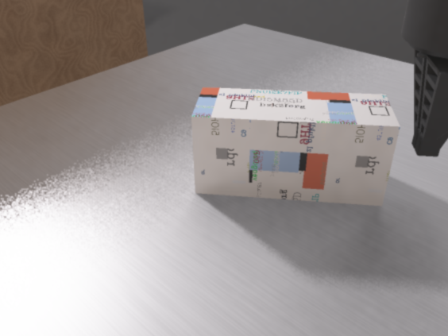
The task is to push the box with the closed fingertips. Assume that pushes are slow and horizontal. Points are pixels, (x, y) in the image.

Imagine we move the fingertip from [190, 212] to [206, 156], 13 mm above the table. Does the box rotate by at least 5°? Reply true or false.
true

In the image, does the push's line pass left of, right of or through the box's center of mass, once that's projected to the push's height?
Left of it

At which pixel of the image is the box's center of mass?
[289, 144]
